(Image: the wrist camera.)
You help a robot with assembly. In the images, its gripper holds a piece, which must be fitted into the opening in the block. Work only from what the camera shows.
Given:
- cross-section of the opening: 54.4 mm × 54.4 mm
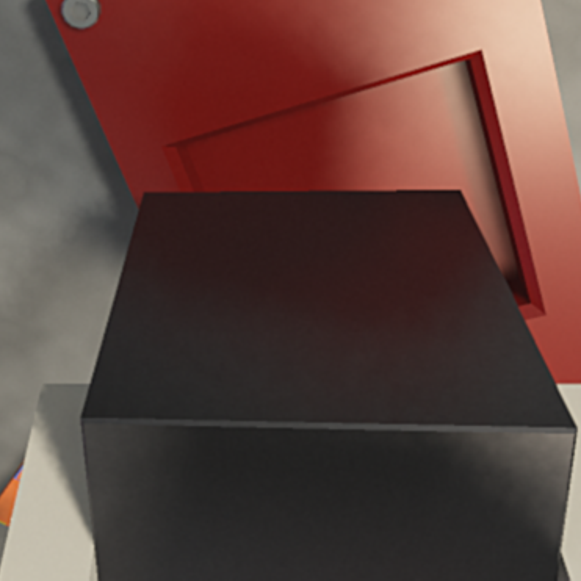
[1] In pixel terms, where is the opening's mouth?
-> [359, 233]

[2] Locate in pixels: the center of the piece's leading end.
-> [298, 324]

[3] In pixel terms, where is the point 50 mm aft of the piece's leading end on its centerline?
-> [314, 547]

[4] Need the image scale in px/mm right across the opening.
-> 5.4

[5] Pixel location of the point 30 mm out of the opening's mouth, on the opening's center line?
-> [378, 331]

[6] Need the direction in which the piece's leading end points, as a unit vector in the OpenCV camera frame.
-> [0.11, -0.37, 0.92]

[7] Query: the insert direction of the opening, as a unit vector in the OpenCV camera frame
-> [0.09, -0.46, 0.88]

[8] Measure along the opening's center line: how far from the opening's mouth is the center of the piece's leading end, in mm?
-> 24.3 mm

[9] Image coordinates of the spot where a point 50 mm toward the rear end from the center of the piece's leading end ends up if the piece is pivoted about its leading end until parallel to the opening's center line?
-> [319, 576]

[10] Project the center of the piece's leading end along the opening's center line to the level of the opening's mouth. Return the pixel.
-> [292, 246]

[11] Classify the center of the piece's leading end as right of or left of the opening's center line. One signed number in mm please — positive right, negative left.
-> -12.8

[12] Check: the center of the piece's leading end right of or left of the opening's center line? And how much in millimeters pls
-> left, 12.8 mm

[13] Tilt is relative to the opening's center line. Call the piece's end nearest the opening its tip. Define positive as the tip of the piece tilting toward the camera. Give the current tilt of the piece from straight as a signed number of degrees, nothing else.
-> -5.6

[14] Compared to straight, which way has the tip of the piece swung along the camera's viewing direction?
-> Away from the camera

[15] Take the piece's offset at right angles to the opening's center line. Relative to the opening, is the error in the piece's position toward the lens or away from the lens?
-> Away from the lens

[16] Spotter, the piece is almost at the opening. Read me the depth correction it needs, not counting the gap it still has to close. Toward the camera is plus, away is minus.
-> +1.1 mm

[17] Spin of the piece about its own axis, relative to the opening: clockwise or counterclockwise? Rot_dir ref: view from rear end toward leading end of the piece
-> clockwise

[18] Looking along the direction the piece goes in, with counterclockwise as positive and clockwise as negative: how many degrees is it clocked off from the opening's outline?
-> -17.2°

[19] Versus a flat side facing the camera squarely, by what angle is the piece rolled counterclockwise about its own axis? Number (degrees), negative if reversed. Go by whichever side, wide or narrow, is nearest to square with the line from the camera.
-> -3.6

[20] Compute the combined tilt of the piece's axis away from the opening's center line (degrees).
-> 5.6 deg
